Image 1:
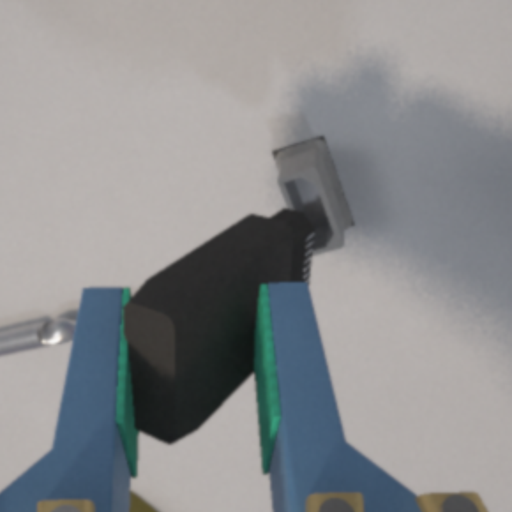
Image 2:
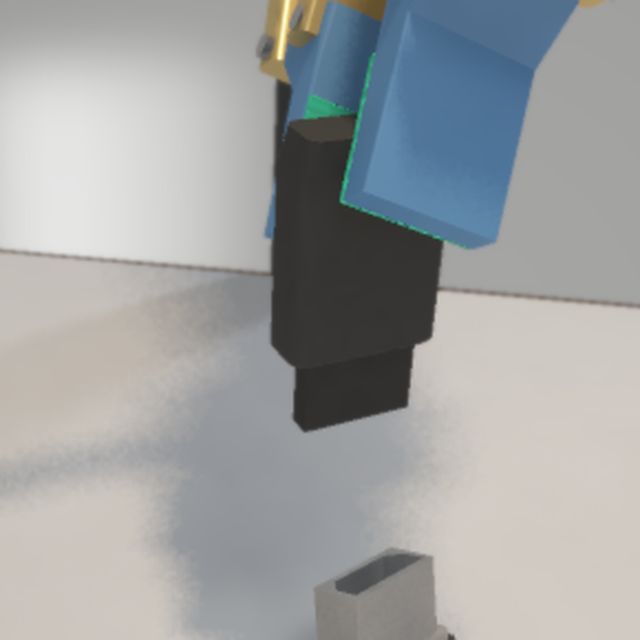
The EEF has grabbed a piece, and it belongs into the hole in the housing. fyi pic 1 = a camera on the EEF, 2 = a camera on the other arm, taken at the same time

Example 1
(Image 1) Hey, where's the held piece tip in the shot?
x=296, y=255
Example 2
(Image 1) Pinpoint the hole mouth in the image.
x=311, y=213
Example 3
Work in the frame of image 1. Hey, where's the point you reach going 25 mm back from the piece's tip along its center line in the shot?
x=236, y=305
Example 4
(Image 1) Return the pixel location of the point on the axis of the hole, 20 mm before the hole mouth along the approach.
x=306, y=250
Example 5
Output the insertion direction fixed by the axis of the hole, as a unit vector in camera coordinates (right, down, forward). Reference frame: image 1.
[0.20, -0.50, 0.84]
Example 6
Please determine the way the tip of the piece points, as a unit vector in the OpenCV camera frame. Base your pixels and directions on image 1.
[0.54, -0.39, 0.75]
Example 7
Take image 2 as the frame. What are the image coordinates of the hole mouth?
x=375, y=572
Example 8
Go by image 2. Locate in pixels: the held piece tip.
x=347, y=410
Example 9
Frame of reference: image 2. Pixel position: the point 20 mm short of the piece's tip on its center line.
x=355, y=307
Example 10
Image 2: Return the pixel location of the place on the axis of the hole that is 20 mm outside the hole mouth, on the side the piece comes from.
x=368, y=465
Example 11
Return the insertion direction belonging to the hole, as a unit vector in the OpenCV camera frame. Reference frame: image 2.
[0.05, 0.98, 0.20]
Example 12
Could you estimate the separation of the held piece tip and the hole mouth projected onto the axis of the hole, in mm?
31.0 mm
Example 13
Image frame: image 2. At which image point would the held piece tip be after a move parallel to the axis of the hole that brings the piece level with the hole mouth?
x=358, y=580
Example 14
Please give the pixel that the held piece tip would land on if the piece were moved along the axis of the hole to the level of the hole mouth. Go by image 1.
x=305, y=197
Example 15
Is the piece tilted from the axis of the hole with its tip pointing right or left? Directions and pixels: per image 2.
Left
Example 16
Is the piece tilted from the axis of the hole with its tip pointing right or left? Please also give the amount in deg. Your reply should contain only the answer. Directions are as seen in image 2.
Left, 7°
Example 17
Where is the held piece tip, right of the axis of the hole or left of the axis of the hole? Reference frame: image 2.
Left
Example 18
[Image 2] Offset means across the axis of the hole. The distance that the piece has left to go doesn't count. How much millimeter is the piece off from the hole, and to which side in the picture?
3.0 mm to the left
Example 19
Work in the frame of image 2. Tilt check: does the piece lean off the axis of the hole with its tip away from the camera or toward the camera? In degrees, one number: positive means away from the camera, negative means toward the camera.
20
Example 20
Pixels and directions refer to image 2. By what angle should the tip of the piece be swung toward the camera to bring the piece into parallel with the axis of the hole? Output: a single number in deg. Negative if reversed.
20
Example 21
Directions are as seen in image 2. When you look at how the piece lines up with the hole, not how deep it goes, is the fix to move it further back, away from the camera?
Yes
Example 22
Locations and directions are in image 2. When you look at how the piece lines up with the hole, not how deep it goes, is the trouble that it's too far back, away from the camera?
No
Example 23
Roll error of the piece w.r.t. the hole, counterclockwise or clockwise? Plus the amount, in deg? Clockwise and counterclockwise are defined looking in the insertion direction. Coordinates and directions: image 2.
Clockwise, 23°
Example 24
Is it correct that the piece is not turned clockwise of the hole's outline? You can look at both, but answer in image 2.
No
